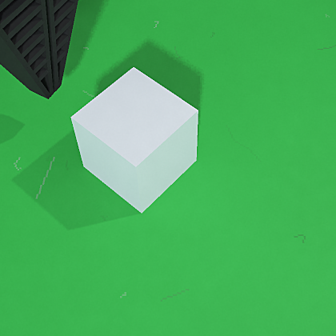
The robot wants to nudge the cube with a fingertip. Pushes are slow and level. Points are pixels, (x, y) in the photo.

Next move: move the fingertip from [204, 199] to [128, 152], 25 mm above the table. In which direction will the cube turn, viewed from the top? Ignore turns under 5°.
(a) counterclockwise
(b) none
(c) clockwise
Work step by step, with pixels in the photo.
In the photo, it goes mostly left.
The center of mass is at [137, 140]. Projected to the push's height, it's at [136, 128].
The push's line passes below the center of mass.
Pushing left, below the center of mass, turns it clockwise.
Answer: c
